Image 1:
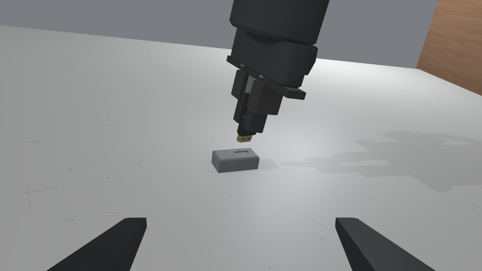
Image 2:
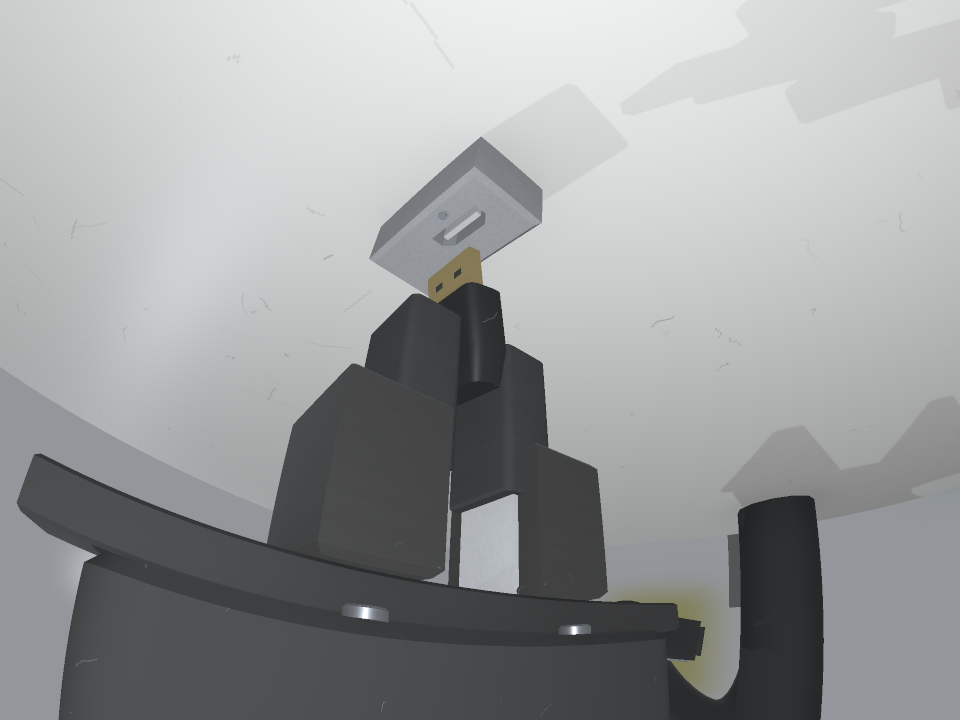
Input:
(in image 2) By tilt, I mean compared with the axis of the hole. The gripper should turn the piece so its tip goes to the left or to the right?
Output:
So the tip goes to the right.
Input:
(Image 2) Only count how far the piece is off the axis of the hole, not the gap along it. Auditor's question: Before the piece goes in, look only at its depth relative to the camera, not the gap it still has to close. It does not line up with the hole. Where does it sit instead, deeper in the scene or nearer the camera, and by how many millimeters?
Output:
Nearer the camera, 1 mm
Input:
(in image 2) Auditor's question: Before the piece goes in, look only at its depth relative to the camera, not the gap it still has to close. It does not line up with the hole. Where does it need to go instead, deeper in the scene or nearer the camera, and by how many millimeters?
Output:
Deeper in the scene, 1 mm
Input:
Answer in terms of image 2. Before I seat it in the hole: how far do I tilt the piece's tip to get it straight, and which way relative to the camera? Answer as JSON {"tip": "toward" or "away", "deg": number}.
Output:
{"tip": "away", "deg": 8}
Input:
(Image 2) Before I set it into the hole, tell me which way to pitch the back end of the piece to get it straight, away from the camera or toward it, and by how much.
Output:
Toward the camera by 8°
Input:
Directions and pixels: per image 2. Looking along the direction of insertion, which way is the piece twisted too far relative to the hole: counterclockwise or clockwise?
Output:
counterclockwise
